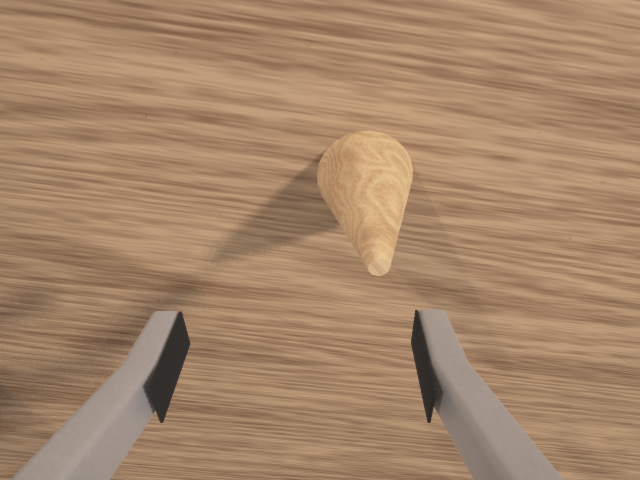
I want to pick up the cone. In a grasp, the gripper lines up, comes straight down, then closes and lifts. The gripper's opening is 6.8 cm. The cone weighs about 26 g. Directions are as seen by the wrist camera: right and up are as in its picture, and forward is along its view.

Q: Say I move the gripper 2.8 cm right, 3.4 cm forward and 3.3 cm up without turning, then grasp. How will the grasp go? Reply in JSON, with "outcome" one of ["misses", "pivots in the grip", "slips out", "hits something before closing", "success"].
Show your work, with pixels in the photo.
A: Open fingertips: [286, 222] and [466, 220]
Their height above the table: 4.6 cm
Way in: clear.
The fingers overlap it by 2.4 cm from their tips.
Width at the pads: 1.9 cm
Once gripped, the pads press on it about 15° from head-on.
Weight: about 26 g
Center of mass: [367, 197], 0.3 cm horizontally from the middle of where it's gripped
The pads can hold that.
Answer: {"outcome": "success"}

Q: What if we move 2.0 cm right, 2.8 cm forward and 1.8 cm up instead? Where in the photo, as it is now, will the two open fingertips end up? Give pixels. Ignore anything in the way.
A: [263, 262] and [450, 260]

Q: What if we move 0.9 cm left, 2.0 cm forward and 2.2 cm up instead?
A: [179, 254] and [375, 252]

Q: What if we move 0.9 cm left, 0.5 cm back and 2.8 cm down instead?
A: [151, 429] and [386, 429]

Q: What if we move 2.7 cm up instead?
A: [187, 239] and [413, 236]
